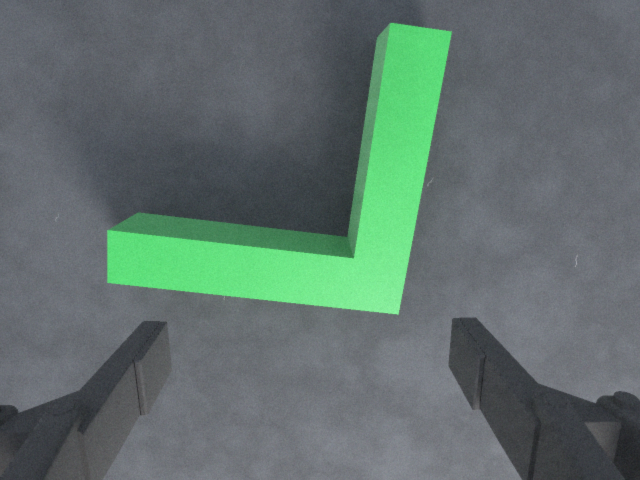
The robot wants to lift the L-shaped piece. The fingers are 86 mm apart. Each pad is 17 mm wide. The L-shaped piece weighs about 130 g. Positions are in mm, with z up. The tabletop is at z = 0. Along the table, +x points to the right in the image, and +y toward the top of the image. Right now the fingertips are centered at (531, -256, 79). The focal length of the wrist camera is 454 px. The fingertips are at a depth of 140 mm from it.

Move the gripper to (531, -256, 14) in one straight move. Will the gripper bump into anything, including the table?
Yes.
